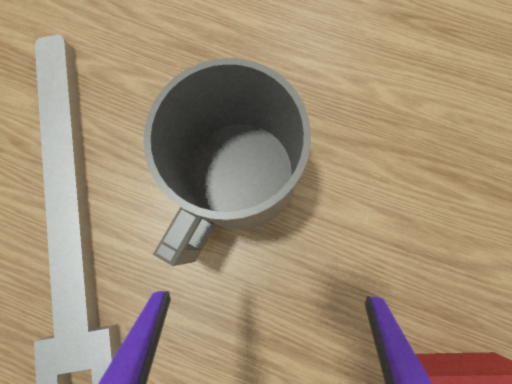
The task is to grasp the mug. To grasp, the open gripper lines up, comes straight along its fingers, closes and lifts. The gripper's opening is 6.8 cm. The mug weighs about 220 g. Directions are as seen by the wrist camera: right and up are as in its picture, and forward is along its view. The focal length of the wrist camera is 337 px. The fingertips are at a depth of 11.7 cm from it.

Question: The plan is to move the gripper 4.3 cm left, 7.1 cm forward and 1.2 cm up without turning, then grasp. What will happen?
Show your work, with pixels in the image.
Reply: Open fingertips: [125, 235] and [246, 237]
Their height above the table: 5.3 cm
Way in: clear.
The fingers overlap it by 2.1 cm from their tips.
Width at the pads: 1.4 cm
Once gripped, the pads press on it head-on.
Weight: about 220 g
Center of mass: [231, 169]
The pads can hold that.
Answer: It's held firmly, and lifts cleanly.

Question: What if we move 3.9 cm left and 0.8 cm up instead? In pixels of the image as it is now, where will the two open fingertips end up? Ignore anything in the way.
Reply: [60, 272] and [253, 277]

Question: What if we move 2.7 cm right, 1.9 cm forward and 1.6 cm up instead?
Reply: [249, 241] and [418, 244]

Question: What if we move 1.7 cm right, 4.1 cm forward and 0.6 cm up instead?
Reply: [228, 255] and [373, 258]

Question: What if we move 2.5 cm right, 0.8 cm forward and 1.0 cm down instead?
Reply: [241, 315] and [424, 320]

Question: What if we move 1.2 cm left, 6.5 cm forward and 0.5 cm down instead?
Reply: [178, 268] and [303, 271]

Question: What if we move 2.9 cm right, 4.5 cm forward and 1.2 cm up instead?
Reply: [254, 240] and [395, 243]

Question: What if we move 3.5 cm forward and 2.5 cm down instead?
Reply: [189, 325] and [340, 329]
